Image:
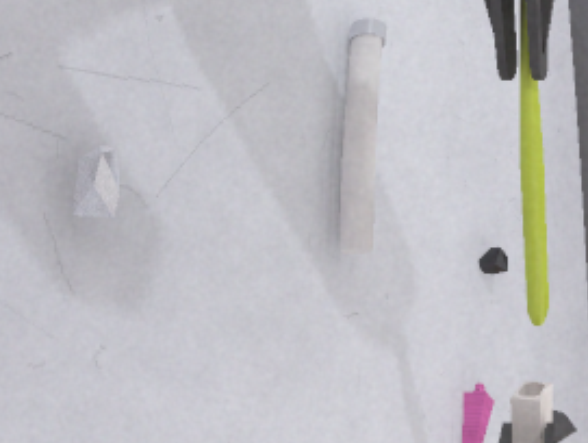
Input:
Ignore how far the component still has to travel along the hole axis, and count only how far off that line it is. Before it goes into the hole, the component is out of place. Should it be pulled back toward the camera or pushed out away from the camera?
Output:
Pulled back

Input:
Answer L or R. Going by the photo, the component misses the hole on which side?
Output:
R

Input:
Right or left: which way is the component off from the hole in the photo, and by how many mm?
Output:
Right, 2.3 mm

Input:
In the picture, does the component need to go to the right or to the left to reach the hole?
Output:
It needs to go to the left.

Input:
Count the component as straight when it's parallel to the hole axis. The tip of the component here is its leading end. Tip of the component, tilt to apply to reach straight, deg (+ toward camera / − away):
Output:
6°

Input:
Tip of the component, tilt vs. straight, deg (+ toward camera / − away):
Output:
-6°

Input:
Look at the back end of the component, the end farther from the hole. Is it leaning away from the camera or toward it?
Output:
Toward it

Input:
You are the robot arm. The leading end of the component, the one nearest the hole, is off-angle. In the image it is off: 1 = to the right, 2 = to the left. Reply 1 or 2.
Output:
1

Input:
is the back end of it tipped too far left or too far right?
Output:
left
